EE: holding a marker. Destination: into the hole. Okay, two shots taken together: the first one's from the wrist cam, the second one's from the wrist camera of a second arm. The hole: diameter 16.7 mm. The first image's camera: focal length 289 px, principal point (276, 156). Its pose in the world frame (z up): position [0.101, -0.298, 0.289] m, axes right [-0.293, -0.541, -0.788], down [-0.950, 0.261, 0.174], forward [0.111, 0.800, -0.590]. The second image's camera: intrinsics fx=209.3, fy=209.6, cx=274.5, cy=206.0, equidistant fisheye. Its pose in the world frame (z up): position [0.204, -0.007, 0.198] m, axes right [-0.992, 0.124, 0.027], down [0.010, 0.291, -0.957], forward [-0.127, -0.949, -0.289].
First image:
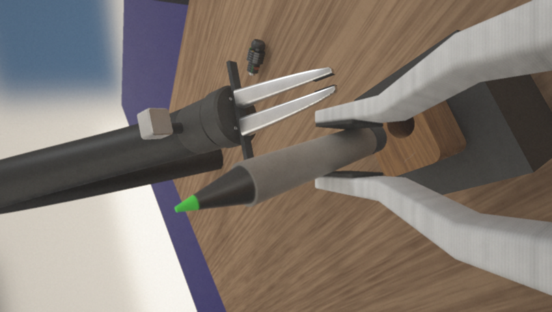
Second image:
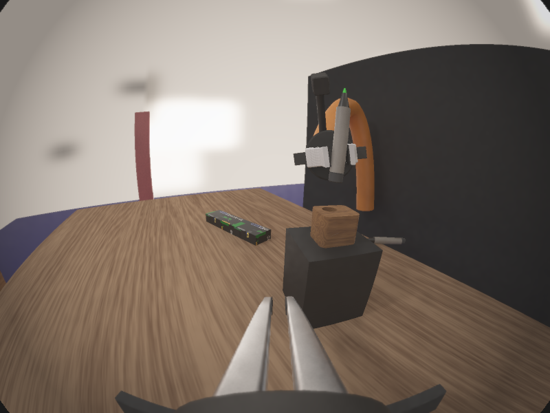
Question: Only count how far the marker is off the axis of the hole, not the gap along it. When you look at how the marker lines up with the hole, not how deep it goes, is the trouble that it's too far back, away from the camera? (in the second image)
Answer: Yes
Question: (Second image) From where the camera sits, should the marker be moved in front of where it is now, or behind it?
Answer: in front
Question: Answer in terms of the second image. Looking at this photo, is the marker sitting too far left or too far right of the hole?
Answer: It's sitting too far right.
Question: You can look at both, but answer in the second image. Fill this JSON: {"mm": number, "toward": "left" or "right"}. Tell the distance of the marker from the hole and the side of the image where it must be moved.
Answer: {"mm": 3, "toward": "left"}
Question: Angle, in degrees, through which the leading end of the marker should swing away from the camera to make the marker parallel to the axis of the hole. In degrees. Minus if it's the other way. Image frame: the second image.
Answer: 3
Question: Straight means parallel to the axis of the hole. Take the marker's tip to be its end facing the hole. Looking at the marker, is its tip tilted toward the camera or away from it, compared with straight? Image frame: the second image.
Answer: toward
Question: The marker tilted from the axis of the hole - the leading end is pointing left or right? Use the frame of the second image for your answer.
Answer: left
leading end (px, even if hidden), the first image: (373, 137)
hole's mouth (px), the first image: (400, 123)
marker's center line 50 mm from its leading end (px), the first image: (305, 162)
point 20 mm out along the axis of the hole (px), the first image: (380, 128)
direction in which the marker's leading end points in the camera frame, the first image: [0.75, -0.24, 0.62]
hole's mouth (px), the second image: (329, 209)
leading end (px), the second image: (335, 182)
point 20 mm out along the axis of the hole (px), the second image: (331, 191)
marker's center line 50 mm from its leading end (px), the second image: (341, 135)
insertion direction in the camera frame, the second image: [-0.03, 0.96, 0.29]
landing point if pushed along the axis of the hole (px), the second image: (332, 208)
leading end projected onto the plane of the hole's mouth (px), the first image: (404, 129)
